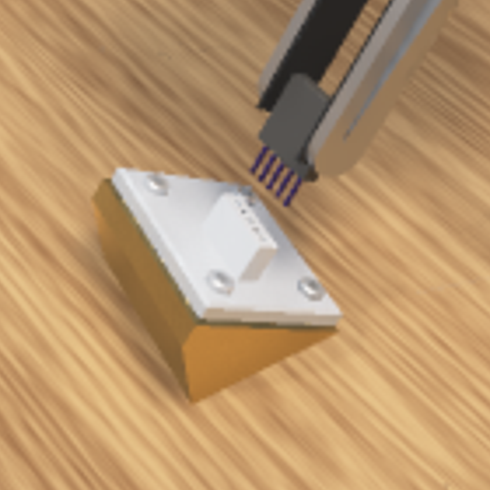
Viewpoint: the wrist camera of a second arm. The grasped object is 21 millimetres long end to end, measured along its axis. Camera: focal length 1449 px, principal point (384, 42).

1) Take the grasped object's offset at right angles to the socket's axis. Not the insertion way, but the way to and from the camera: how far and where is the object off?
4 mm too close to the camera
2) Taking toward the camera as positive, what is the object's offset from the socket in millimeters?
4 mm
